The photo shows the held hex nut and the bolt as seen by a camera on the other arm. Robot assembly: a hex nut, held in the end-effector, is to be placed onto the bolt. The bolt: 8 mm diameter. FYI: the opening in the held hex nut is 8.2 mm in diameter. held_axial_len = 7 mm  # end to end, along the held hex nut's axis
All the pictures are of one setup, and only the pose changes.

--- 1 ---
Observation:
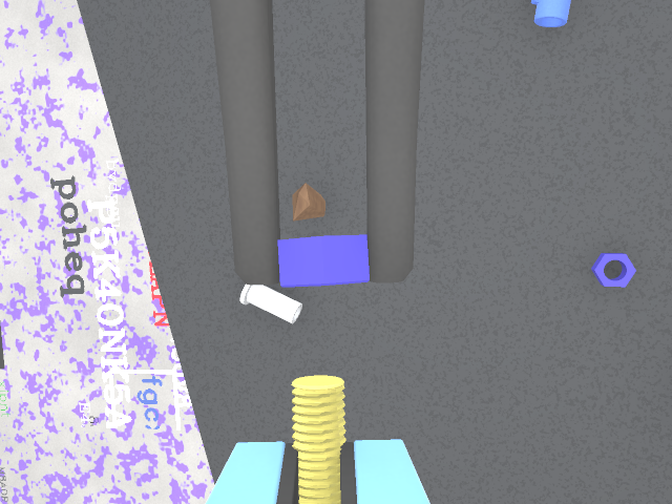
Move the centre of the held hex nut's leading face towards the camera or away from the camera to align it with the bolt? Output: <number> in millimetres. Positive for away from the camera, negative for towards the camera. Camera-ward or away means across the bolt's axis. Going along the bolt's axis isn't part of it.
-1.2
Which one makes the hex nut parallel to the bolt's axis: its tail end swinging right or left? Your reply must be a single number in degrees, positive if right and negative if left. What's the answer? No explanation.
+2

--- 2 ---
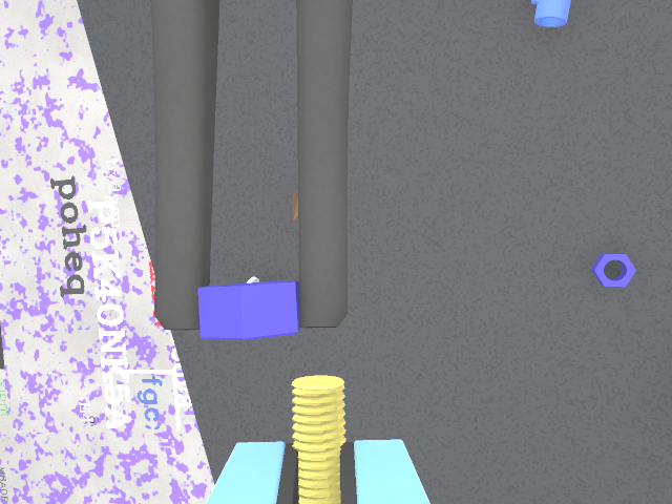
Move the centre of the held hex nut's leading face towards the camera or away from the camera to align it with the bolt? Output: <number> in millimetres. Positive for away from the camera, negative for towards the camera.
+4.5
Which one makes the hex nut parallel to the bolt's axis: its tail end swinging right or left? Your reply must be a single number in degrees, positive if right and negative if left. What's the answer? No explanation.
+2

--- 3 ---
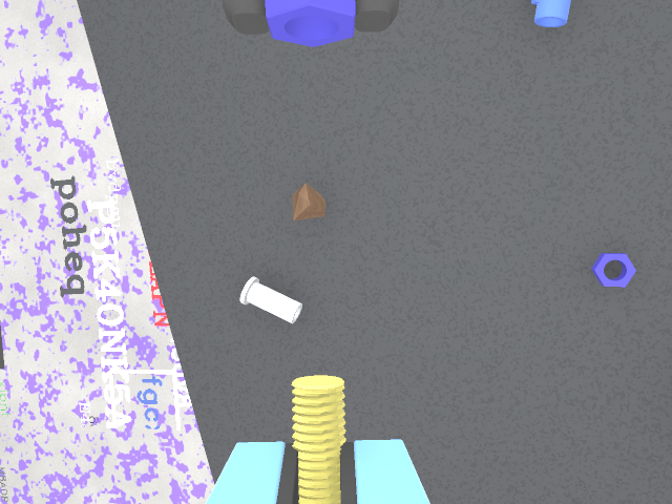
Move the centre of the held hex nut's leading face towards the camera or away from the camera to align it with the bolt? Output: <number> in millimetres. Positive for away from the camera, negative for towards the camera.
0.0
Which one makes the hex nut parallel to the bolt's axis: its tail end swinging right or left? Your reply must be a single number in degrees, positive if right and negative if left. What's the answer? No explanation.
0

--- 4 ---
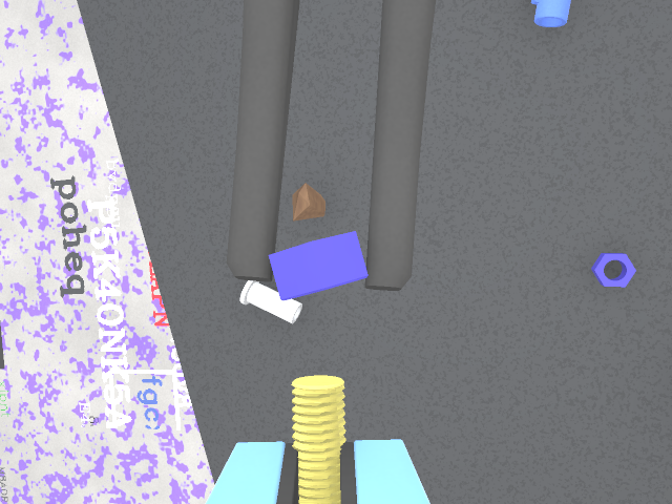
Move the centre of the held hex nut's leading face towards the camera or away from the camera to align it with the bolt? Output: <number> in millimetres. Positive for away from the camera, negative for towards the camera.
0.0
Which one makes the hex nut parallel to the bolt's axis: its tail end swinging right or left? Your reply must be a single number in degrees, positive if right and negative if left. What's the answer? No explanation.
+14

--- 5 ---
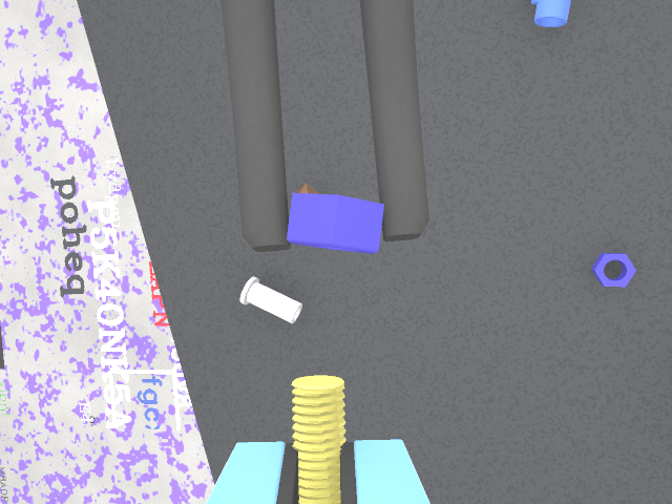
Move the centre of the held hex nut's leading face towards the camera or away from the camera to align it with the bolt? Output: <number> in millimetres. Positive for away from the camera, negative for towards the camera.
+1.6
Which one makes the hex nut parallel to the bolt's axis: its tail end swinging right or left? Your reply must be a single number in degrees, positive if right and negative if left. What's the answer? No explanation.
-8

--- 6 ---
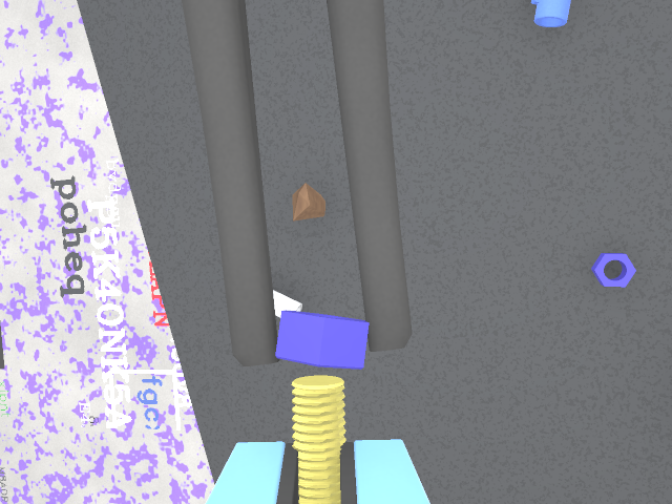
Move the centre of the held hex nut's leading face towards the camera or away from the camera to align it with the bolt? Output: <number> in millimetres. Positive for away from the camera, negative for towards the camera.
-2.0
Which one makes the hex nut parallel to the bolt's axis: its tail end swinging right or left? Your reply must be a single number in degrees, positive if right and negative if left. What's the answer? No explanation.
-9

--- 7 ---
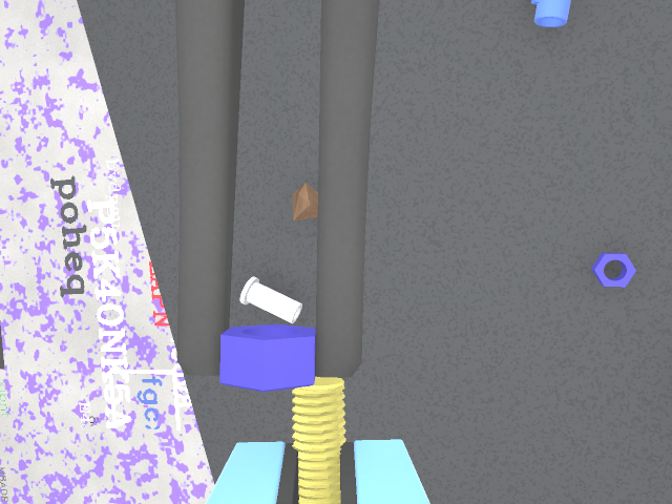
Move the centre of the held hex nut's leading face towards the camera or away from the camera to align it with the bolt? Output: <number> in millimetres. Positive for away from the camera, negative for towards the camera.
+1.7
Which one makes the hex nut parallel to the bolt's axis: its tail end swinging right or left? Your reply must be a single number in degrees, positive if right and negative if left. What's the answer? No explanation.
-2
